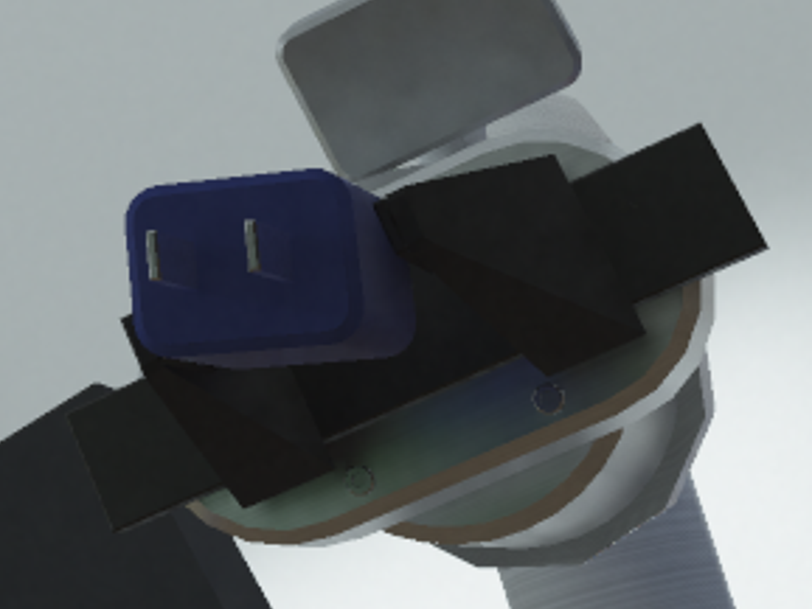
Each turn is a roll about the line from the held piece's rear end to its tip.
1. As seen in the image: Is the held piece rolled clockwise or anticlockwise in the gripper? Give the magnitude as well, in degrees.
Clockwise, 19 degrees
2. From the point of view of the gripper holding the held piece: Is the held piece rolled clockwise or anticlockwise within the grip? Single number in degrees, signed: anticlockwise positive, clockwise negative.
+19
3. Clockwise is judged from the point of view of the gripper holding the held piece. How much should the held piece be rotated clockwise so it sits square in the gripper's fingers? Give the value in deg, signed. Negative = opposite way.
+19
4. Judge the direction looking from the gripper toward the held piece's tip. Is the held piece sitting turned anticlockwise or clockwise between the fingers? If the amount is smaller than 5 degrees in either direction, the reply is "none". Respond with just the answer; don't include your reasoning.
Anticlockwise
